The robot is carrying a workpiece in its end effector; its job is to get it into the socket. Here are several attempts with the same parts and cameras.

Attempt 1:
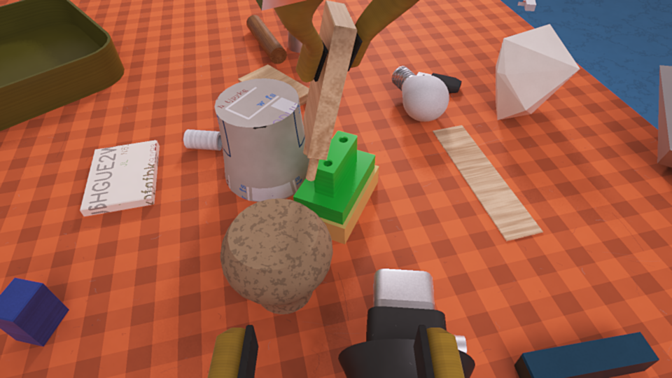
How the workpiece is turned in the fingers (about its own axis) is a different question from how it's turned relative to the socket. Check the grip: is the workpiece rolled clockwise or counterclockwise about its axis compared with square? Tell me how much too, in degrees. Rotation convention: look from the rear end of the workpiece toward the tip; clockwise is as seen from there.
Clockwise, 26°
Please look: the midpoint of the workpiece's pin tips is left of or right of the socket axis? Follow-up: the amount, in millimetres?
Left, 15 mm
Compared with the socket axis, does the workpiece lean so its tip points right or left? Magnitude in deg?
Left, 14°
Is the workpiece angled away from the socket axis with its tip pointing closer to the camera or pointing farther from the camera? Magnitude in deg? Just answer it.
Closer, 8°
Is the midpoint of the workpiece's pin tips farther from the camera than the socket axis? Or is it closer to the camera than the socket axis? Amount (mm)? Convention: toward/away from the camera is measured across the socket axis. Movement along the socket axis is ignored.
Closer, 26 mm
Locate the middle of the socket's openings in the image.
[335, 150]
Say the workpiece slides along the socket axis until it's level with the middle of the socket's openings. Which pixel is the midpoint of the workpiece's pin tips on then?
[310, 184]

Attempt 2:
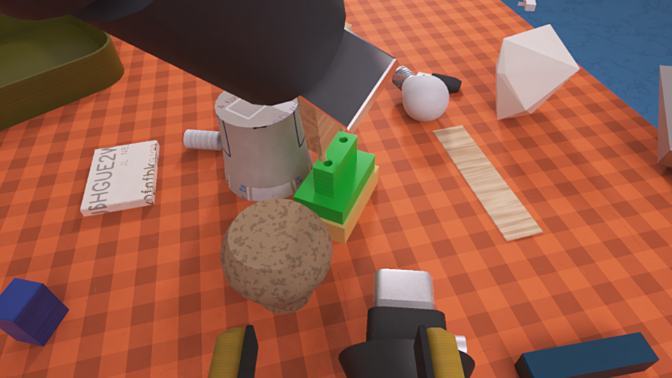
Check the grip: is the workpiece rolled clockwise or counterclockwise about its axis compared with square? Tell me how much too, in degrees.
Counterclockwise, 11°
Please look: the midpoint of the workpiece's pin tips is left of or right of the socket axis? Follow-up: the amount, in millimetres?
Left, 2 mm
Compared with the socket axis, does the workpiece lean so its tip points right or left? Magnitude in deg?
Right, 2°
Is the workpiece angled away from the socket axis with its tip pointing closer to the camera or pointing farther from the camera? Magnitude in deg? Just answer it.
Farther, 19°
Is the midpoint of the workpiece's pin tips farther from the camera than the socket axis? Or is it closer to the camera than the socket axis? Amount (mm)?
Closer, 1 mm
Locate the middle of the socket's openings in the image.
[335, 150]
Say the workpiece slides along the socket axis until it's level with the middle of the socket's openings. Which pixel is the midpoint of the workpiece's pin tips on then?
[332, 152]

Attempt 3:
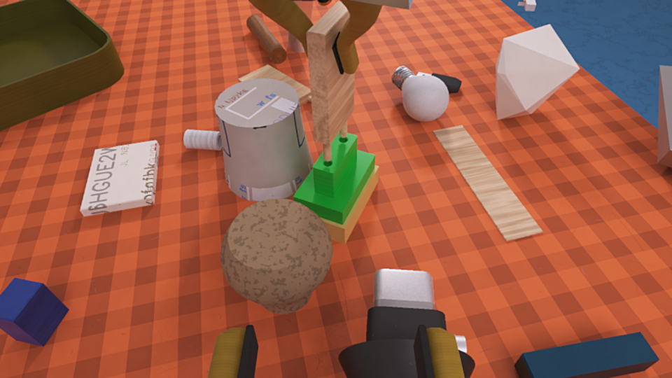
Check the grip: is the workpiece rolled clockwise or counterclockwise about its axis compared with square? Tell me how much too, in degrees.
0°
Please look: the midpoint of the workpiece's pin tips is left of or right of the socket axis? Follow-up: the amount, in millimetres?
0 mm
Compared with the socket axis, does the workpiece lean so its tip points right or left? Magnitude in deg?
0°
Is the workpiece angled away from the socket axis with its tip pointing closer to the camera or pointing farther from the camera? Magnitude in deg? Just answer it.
0°
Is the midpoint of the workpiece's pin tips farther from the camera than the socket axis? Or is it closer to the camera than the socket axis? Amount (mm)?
0 mm
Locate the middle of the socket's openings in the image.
[335, 150]
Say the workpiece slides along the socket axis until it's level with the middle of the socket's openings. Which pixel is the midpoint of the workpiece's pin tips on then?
[335, 150]

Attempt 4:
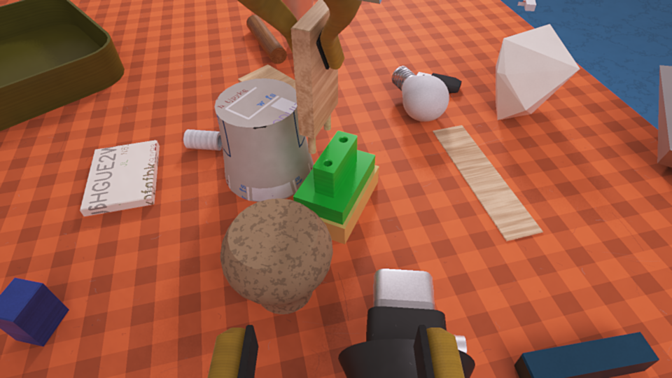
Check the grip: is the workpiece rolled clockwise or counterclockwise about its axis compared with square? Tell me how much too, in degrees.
Counterclockwise, 4°
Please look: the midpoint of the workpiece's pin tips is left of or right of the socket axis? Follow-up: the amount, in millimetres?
Left, 9 mm
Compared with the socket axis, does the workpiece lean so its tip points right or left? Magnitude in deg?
Left, 1°
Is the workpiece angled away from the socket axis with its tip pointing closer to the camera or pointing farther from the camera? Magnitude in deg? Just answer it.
Farther, 2°
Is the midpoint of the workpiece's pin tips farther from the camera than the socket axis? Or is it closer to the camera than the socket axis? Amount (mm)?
Farther, 7 mm
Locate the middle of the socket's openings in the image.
[335, 150]
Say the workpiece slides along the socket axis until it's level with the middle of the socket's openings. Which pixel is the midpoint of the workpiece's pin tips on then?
[320, 143]

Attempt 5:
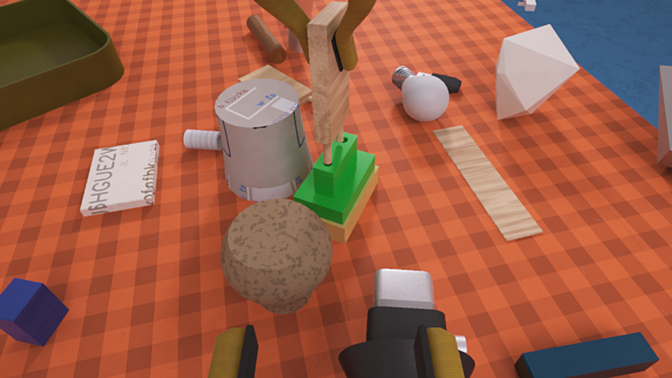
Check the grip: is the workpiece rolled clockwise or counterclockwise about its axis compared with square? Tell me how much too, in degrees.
Counterclockwise, 7°
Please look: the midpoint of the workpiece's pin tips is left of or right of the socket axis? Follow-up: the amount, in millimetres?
Left, 1 mm
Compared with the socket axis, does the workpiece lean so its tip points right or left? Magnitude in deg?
0°
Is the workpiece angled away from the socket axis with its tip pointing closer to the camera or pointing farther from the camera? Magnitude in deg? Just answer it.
Closer, 7°
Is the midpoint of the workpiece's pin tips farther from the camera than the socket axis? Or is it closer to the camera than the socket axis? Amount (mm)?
Closer, 4 mm
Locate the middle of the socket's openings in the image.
[335, 150]
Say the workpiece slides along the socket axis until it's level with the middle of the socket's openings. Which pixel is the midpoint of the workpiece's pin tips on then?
[334, 155]

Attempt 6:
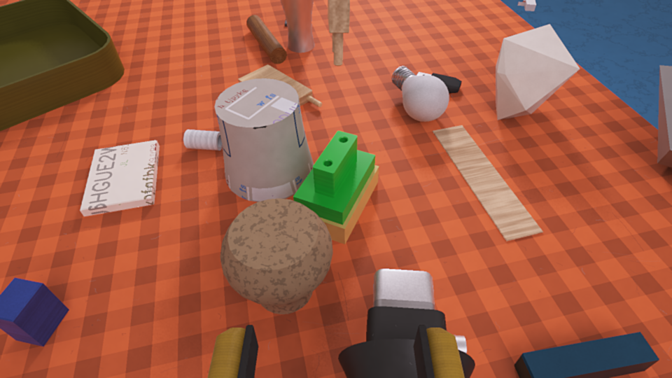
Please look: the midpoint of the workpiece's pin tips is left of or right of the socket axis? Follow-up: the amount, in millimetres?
Right, 2 mm
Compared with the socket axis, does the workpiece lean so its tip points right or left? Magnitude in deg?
Left, 2°
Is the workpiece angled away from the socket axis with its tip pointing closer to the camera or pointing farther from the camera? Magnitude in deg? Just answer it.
Closer, 14°
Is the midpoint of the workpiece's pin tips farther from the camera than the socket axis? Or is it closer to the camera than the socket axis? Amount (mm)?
Farther, 7 mm
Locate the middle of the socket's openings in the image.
[335, 150]
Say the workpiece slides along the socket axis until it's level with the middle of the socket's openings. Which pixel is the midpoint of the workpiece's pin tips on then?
[338, 142]

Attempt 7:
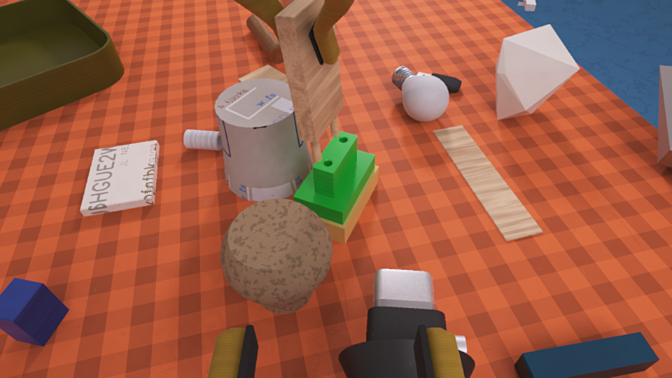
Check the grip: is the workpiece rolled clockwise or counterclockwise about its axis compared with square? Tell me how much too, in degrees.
0°
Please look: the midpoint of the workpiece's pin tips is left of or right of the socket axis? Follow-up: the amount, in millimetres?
Left, 5 mm
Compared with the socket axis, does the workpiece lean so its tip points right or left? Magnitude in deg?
Right, 5°
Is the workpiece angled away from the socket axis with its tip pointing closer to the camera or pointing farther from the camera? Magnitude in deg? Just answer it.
Closer, 3°
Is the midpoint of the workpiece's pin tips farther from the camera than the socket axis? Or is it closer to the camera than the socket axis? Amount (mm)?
Closer, 13 mm
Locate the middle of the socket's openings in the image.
[335, 150]
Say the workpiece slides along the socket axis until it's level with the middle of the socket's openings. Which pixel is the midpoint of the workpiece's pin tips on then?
[327, 166]

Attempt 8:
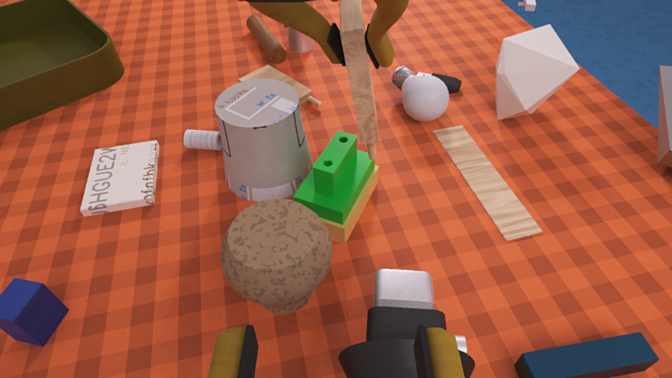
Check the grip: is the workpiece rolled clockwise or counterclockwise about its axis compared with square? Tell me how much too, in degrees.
Counterclockwise, 24°
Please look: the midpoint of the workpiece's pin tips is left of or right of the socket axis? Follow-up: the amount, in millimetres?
Right, 20 mm
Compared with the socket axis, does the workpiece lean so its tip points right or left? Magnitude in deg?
Right, 9°
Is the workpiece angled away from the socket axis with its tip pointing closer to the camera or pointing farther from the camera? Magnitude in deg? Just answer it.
Farther, 4°
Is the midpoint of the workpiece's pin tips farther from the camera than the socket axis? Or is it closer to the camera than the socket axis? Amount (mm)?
Closer, 8 mm
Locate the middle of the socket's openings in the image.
[335, 150]
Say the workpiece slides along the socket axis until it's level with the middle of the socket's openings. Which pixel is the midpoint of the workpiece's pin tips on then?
[371, 160]
